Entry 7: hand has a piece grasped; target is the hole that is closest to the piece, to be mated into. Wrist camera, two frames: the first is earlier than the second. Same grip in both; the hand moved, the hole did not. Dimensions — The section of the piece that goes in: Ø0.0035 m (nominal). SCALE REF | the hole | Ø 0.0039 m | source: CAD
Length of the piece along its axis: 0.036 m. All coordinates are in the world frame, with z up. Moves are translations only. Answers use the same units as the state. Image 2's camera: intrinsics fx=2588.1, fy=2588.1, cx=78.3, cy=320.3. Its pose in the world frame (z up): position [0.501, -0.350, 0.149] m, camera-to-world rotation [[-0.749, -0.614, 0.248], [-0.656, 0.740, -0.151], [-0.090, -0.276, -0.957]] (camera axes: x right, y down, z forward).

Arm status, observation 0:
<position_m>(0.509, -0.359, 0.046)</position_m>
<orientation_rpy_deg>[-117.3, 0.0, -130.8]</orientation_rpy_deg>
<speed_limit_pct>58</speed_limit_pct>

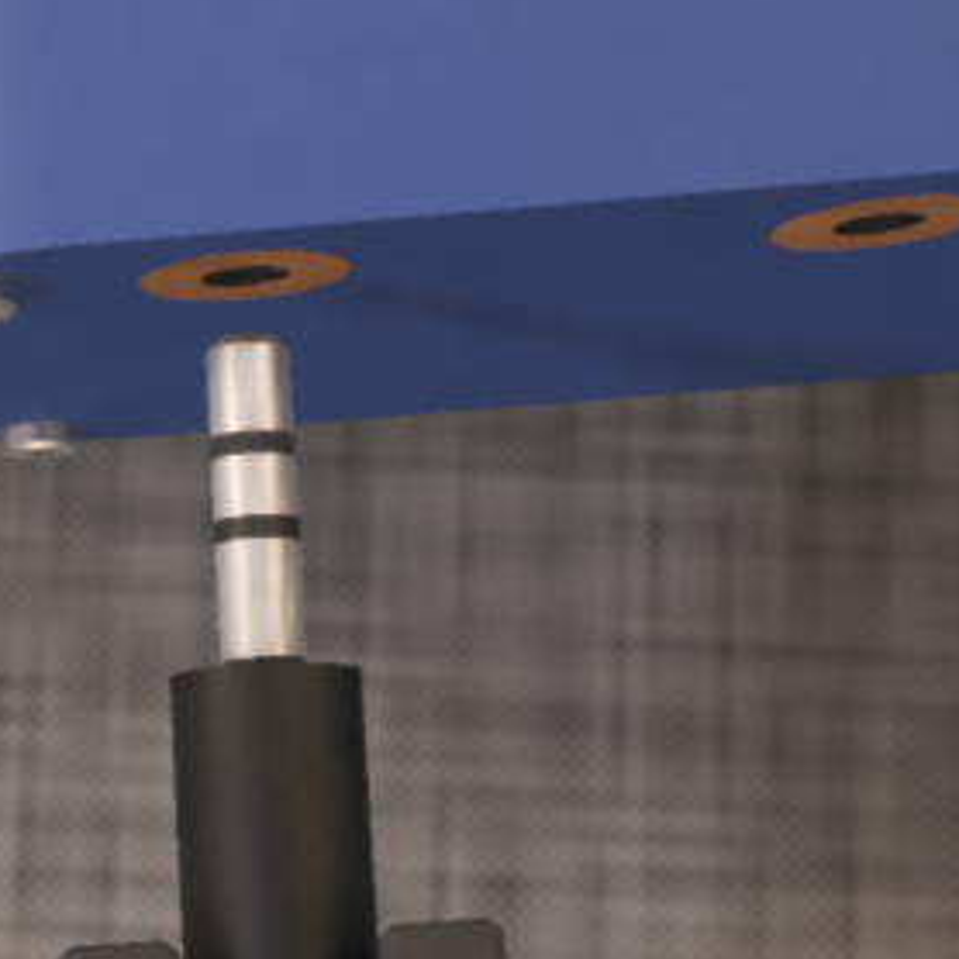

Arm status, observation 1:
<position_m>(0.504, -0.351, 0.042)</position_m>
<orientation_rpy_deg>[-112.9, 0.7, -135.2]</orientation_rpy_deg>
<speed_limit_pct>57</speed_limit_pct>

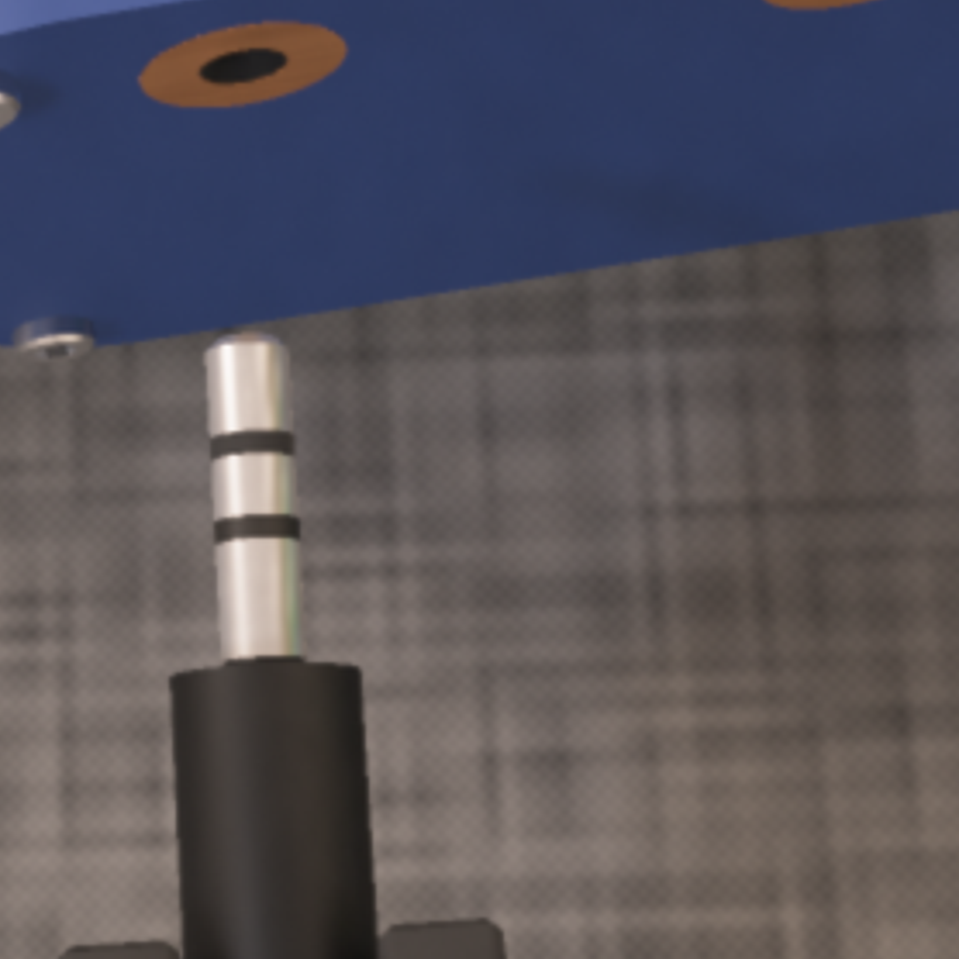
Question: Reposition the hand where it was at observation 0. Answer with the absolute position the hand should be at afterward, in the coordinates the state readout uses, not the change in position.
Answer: (0.509, -0.359, 0.046)
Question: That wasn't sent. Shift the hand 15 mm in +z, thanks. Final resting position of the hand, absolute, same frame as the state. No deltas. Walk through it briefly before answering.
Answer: Now at (0.504, -0.351, 0.042)
Move by (0.000, 0.000, 0.015)
x: 0.504 + 0.000 = 0.504
y: -0.351 + 0.000 = -0.351
z: 0.042 + 0.015 = 0.057
=> (0.504, -0.351, 0.057)
